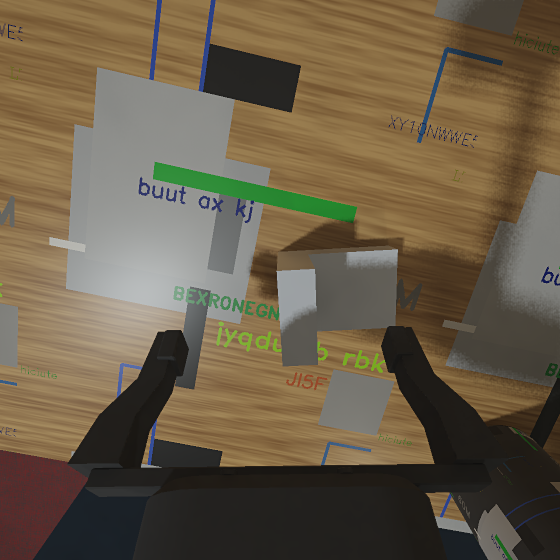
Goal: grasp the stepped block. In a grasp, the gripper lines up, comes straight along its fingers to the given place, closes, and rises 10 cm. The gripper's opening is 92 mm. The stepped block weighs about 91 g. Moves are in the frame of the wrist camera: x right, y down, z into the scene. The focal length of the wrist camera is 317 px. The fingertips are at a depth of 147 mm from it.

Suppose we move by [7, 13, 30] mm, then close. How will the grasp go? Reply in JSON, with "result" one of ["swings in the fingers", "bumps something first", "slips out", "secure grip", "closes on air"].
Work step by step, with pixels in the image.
Open fingertips: [214, 352] and [378, 350]
Their height above the table: 44 mm
Way in: clear.
The fingers overlap it by 13 mm from their tips.
Width at the pads: 18 mm
Once gripped, the pads press on it head-on.
Weight: about 91 g
Center of mass: [322, 295]
The pads can hold that.
Answer: {"result": "secure grip"}
